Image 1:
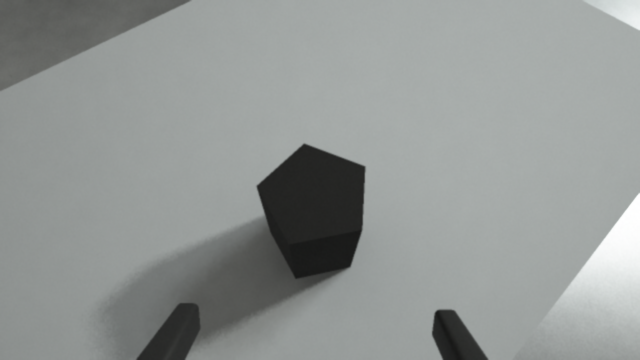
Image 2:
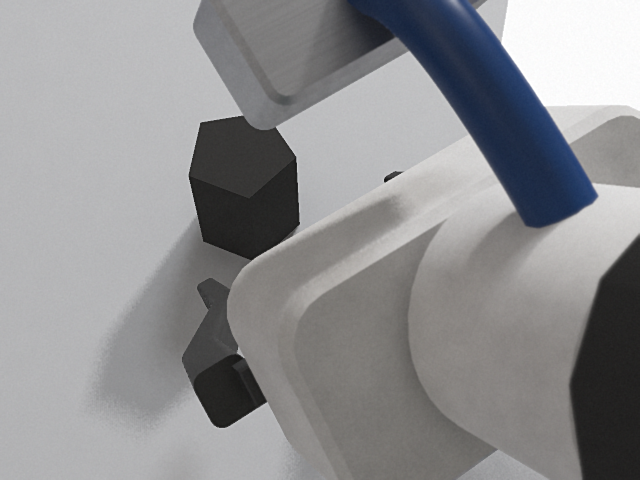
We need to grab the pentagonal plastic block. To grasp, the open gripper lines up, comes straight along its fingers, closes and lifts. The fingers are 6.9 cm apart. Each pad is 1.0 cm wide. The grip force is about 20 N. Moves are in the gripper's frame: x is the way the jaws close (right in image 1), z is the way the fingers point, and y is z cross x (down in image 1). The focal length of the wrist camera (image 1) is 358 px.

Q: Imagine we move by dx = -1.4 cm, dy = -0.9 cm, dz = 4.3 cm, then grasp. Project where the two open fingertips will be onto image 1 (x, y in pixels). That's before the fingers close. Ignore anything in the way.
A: [200, 228] and [370, 232]

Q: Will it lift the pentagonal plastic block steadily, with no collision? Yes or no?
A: Yes

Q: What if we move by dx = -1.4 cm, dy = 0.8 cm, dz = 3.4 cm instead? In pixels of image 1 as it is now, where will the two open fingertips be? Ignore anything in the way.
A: [194, 278] and [370, 283]
